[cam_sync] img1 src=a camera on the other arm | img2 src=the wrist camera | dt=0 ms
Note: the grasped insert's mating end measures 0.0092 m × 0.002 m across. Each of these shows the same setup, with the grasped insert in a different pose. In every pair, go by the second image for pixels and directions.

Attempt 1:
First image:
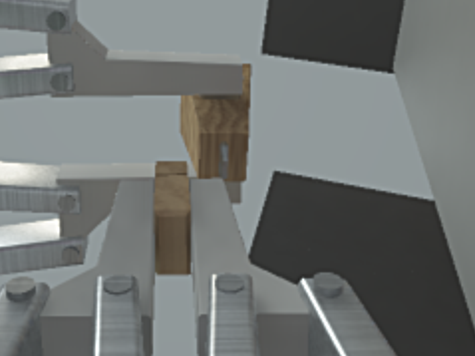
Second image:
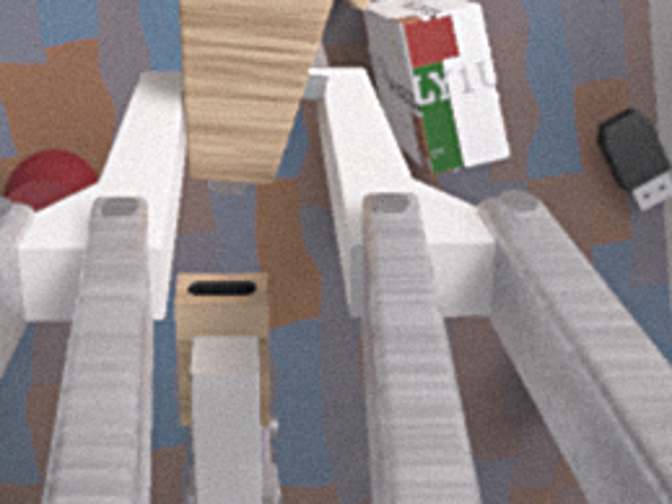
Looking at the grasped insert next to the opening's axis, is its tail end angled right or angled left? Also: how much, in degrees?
right, 7 degrees
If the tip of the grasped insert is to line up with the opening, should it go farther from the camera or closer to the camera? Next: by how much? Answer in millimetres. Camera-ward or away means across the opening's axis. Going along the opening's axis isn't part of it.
closer, 13 mm
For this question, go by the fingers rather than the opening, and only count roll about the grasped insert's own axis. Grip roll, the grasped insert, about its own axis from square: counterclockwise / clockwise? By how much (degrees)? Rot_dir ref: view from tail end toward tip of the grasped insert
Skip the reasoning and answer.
counterclockwise, 2 degrees
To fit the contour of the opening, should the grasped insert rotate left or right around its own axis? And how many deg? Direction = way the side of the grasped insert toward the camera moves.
left, 2 degrees
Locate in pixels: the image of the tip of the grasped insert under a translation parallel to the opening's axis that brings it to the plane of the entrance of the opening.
(228, 238)

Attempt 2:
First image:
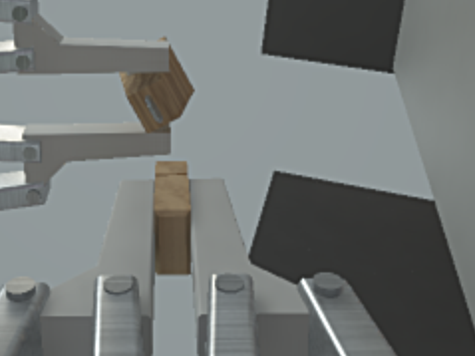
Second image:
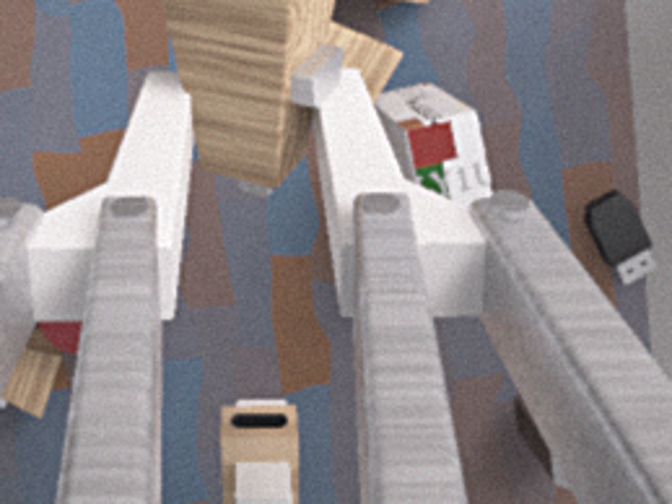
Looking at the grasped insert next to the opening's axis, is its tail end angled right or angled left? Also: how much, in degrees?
0 degrees
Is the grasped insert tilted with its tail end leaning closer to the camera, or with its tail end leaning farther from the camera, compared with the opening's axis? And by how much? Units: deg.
0 degrees
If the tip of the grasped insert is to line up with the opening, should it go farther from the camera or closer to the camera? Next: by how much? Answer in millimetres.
farther, 5 mm
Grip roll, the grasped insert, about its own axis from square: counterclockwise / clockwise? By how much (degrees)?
clockwise, 27 degrees
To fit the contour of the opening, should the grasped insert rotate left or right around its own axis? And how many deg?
right, 27 degrees
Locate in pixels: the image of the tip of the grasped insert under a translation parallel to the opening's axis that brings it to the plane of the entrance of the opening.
(259, 442)
